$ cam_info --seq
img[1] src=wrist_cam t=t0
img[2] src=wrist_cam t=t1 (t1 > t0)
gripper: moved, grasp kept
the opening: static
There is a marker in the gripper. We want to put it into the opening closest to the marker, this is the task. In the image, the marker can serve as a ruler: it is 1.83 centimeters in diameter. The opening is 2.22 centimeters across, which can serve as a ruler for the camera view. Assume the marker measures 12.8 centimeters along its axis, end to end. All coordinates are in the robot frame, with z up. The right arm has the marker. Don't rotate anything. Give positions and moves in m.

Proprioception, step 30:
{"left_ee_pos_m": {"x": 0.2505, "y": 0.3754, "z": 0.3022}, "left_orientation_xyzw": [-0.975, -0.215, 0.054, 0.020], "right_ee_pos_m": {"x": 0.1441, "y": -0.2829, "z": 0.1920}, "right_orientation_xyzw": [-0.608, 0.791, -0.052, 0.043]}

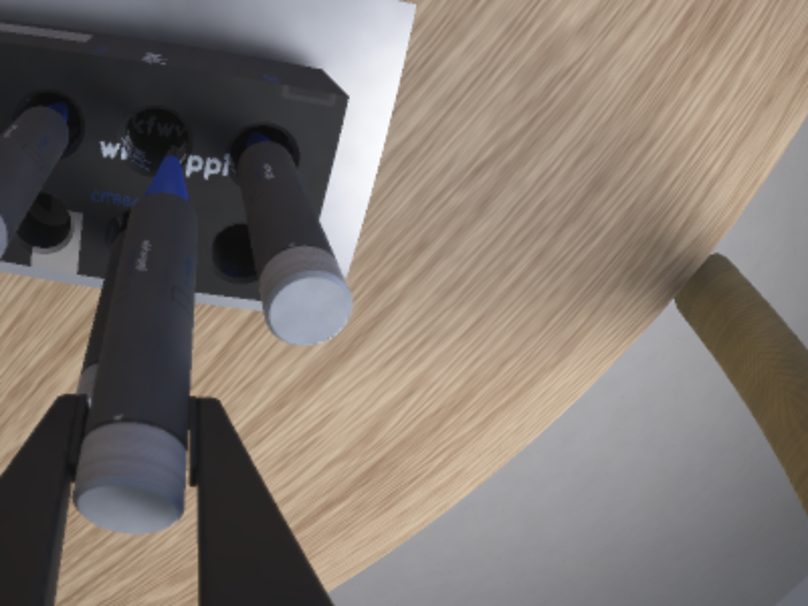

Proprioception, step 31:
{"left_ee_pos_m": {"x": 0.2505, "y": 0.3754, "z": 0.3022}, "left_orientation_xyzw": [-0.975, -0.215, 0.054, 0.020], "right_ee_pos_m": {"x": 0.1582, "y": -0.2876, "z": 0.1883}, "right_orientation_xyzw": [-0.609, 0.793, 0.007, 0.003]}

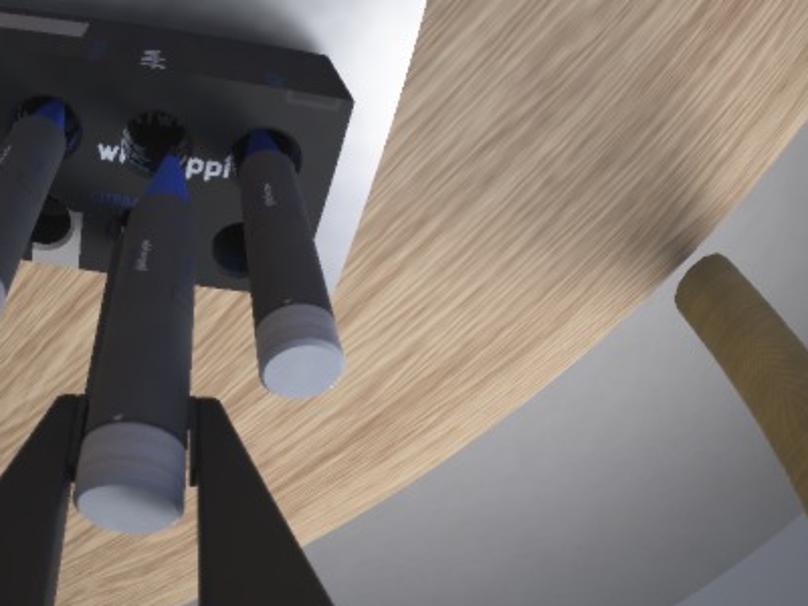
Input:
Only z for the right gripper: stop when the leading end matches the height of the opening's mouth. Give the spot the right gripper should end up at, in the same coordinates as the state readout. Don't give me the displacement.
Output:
{"x": 0.1582, "y": -0.2876, "z": 0.1854}
